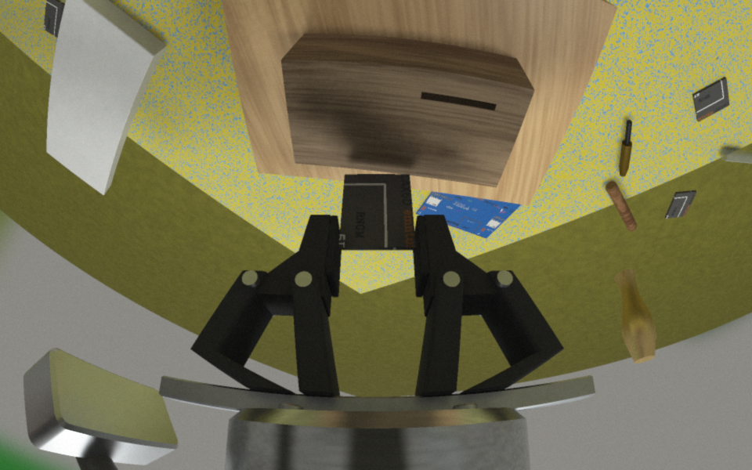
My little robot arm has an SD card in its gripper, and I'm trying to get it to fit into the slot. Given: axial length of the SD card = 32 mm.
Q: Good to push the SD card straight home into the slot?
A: Not yet. Tilt the SD card's tail end 6 degrees left and 3 degrees towards the camera, pivoting on its leading end. Roll it 3 degrees clockwise, as seen from its tail end. Shift the SD card 27 mm right and 31 mm towards the camera. Then slide it straight in.
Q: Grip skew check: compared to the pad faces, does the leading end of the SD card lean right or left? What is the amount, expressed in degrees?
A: 0 degrees
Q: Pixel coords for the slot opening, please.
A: (459, 100)
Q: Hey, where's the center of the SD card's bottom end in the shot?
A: (377, 175)
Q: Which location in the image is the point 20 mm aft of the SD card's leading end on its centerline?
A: (377, 218)
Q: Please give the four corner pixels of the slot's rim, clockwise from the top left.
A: (421, 91), (496, 104), (494, 110), (420, 98)
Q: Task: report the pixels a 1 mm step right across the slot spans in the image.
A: 3.1
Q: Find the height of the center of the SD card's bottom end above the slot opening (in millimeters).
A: 5
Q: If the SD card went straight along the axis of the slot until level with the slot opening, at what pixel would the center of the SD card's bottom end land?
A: (378, 167)
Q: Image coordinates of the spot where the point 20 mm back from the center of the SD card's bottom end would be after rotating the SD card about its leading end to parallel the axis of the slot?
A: (370, 216)
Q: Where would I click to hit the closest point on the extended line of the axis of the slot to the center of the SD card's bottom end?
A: (460, 108)
